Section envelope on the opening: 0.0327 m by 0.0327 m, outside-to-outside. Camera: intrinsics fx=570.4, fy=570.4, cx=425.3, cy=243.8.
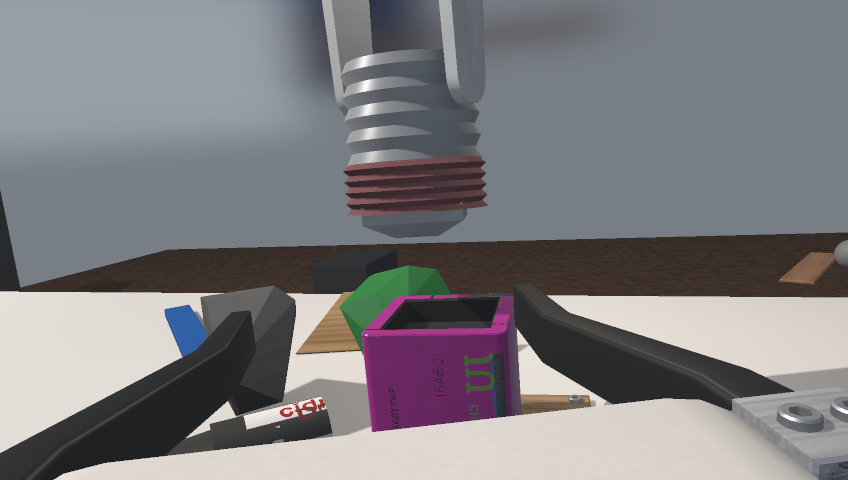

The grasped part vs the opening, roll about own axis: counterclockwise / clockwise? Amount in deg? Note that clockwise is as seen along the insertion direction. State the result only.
Counterclockwise, 6°
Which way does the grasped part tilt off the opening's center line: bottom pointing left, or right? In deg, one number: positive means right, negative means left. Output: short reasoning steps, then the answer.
Bottom at [419, 234]
50 mm back along its center line: [409, 83]
If it were straight, that would be at [406, 82]
The difference has a component of 2.2 px right
At about 3.07 px/mm, that's 2.2 / 3.07 = 0.7 mm
Its back end leans asin(0.7 / 50) = 1° that way, so its bottom points left
Answer: -1
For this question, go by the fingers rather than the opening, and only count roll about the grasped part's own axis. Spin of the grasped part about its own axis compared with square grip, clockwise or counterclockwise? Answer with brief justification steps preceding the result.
Across its bottom, its midline runs from [398, 236] to [440, 233]
Square in the fingers, that would run from [402, 234] to [437, 234]
So it's rolled about 30° counterclockwise
Answer: Counterclockwise
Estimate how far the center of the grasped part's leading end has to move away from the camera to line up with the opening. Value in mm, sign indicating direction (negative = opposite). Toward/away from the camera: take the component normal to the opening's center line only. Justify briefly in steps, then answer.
Bottom at [419, 234], opening at [443, 312]
Gap along the axis ≈ 24.4 mm
Pushed straight in, it lands at [425, 304]
Its miss has a component of 8.8 px away from the camera
Scale that way ≈ 0.83 px/mm
Offset = 8.8 / 0.83 = 10.6 mm
Answer: -10.6
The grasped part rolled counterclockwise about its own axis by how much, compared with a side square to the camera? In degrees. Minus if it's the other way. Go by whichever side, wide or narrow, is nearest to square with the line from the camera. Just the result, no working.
-7
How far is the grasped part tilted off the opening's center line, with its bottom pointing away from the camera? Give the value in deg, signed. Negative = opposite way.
-4
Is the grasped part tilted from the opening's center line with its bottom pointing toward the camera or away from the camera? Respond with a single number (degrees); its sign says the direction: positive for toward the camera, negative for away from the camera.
4
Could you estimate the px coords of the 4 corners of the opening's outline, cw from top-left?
[407, 299], [498, 297], [488, 327], [381, 328]
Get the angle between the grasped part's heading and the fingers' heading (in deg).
4°
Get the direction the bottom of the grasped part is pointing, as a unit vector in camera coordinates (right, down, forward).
[0.07, 0.99, 0.10]
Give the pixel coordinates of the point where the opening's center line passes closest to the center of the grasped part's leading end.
[437, 238]
